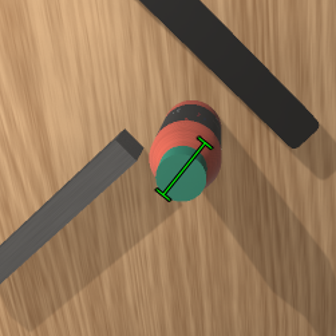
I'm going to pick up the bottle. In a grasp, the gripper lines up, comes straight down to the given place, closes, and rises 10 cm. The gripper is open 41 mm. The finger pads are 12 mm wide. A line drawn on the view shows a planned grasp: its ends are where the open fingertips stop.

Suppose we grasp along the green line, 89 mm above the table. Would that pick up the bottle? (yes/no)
yes
